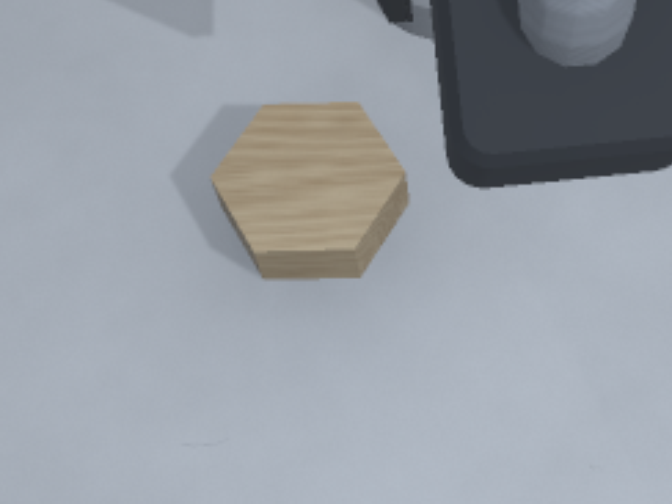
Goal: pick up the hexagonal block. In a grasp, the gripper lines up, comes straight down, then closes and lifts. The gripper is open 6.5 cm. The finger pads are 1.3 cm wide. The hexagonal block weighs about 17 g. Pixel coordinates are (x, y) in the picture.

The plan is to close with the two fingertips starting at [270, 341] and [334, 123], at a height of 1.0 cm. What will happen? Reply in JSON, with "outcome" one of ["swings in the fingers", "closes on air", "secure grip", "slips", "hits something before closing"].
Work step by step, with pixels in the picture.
Way in: a finger hits the hexagonal block at [308, 106].
Answer: {"outcome": "hits something before closing"}
